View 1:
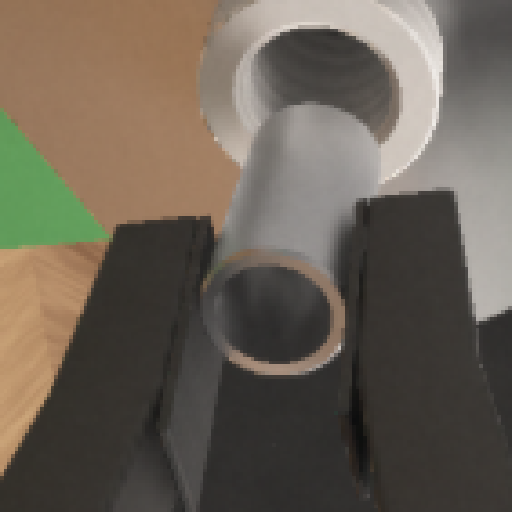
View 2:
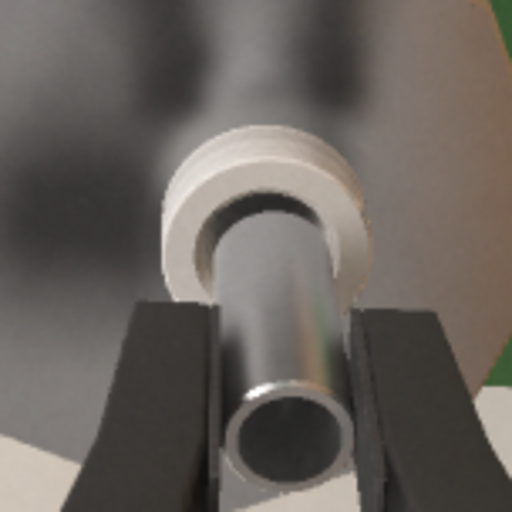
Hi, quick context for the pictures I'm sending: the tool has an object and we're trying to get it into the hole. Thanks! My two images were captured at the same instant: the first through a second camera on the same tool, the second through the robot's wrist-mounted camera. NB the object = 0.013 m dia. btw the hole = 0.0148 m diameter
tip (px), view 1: [315, 163]
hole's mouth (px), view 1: [317, 96]
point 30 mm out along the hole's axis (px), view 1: [284, 273]
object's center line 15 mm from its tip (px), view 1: [294, 240]
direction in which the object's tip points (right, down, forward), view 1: [0.05, -0.53, 0.85]
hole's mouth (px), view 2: [267, 255]
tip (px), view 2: [272, 262]
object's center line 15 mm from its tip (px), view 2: [281, 352]
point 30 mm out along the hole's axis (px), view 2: [280, 416]
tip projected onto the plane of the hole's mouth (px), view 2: [269, 229]
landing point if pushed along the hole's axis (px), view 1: [322, 124]
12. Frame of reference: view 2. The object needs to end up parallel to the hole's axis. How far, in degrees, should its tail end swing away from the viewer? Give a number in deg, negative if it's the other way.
-5
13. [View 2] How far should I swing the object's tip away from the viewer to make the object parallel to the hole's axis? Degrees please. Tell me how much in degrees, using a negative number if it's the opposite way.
5
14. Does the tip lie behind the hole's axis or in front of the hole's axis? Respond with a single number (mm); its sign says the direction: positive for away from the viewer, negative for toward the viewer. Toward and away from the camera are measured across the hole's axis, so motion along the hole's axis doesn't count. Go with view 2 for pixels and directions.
-3.2
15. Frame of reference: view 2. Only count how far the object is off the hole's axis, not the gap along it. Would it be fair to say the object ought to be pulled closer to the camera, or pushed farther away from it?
pushed
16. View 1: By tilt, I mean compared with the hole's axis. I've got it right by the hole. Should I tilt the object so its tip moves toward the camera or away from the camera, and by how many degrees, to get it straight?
Tip toward the camera, 4°
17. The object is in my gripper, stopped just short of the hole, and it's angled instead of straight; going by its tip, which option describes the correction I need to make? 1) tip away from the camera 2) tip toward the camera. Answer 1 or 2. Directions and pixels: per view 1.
2
